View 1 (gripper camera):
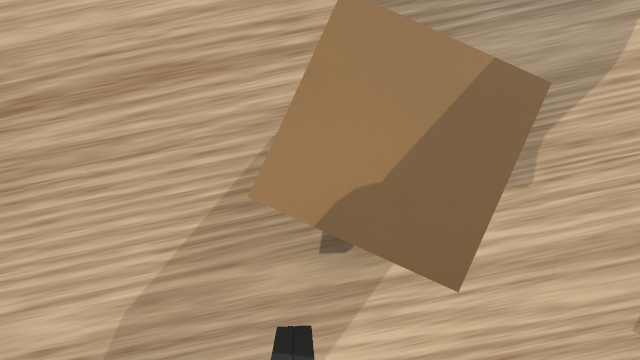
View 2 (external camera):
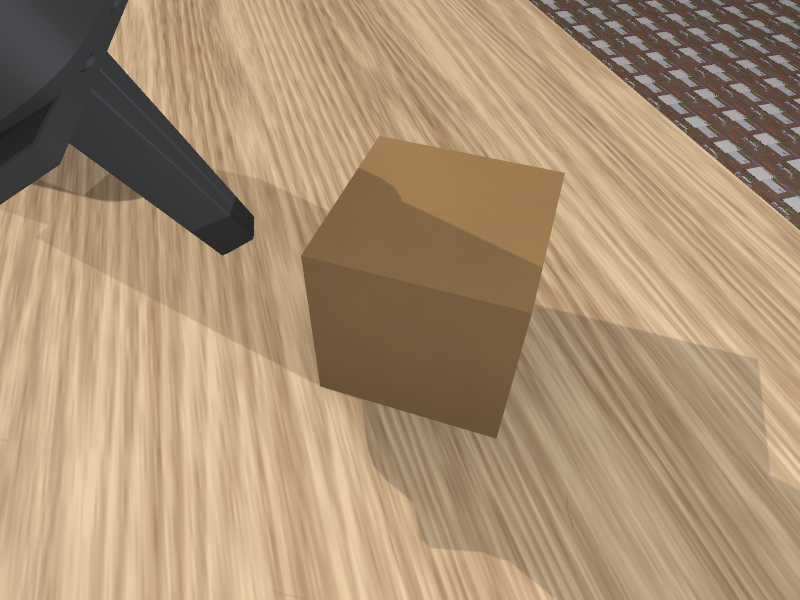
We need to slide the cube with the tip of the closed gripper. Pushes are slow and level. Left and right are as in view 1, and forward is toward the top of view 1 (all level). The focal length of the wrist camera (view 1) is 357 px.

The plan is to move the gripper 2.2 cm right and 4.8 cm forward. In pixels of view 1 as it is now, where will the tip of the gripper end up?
(359, 193)

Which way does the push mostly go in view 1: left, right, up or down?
up

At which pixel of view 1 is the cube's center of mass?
(380, 150)

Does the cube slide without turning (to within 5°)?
Yes
